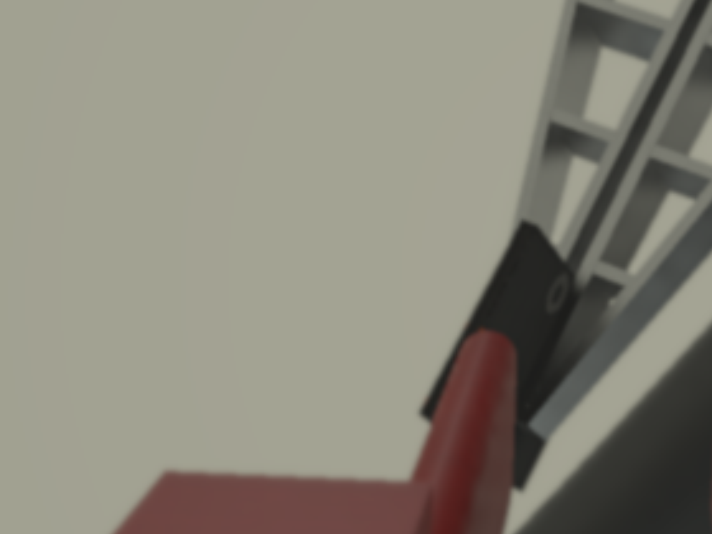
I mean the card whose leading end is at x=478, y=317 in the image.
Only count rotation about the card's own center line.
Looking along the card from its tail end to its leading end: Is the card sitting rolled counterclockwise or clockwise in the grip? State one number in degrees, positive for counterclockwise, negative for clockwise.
0

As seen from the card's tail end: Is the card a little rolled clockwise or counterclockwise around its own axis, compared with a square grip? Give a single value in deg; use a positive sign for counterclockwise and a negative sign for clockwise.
0
